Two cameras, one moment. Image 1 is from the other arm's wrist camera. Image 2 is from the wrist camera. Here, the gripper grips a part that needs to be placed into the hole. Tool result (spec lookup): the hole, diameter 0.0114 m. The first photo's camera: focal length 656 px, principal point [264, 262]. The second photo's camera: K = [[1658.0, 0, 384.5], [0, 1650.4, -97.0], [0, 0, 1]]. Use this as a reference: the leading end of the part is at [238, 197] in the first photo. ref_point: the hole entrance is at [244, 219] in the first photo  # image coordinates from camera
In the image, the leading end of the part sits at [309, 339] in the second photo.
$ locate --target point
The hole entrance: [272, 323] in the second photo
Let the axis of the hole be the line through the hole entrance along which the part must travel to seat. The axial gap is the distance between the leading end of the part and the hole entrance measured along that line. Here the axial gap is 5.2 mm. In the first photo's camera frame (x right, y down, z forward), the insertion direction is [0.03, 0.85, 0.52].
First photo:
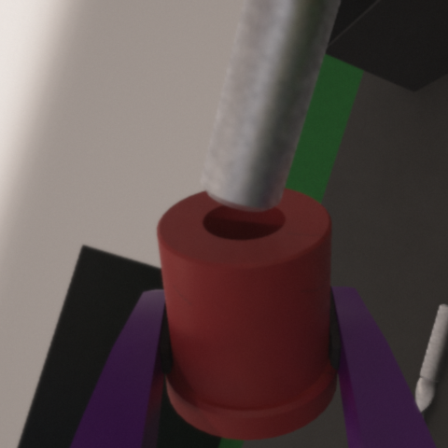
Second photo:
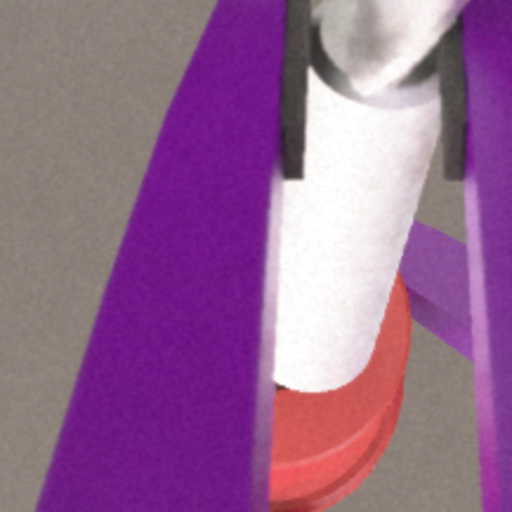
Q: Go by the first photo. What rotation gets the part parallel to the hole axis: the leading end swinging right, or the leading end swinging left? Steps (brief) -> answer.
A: Leading end at [238, 197]
20 mm back along its center line: [281, 40]
If it were straight, that would be at [229, 36]
The difference has a component of 51.9 px right
At about 8.74 px/mm, that's 51.9 / 8.74 = 5.9 mm
Its back end leans asin(5.9 / 20) = 17° that way, so its leading end points left
Final answer: Right
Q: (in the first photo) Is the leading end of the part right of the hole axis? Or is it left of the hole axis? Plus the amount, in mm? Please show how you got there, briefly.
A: Leading end at [238, 197], hole at [244, 219]
Gap along the axis ≈ 5.2 mm
Pushed straight in, it lands at [240, 233]
Its miss has a component of 4.1 px left
Scale that way ≈ 7.4 px/mm
Offset = 4.1 / 7.4 = 0.6 mm
Final answer: 0.6 mm left
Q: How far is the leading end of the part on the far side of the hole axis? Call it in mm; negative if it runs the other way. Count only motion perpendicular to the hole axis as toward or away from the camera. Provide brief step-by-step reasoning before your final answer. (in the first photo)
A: The first photo: leading end at [238, 197], hole at [244, 219]
The second photo: leading end at [309, 339], hole at [272, 323]
Let g be the gap along the axis, d the offset away from the first photo's camera, and s the offset to the right in the first photo
s ≈ -0.6 mm
In the first photo it looks 2.9 mm out along the axis: 0.89 g + 0.46 d = 2.9
In the second photo it looks 3.1 mm across the axis (right is positive): -0.89 d + 0.45 s = 3.1
Solving: g = 5.2 mm, d = -3.8 mm
Final answer: -3.8
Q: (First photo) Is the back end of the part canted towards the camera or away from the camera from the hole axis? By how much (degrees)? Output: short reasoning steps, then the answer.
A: If it were straight, the part would be seen about 64° from end-on
It's seen about 70° from end-on
Its back end leans 70 - 64 = 6° away from the camera, so its leading end points towards the camera
Final answer: 6° away
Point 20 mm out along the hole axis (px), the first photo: [236, 74]
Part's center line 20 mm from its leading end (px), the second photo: [342, 205]
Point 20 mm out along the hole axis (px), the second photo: [278, 265]
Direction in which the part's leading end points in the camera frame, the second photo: [-0.16, 0.69, 0.71]
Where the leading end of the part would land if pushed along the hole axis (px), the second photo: [306, 351]
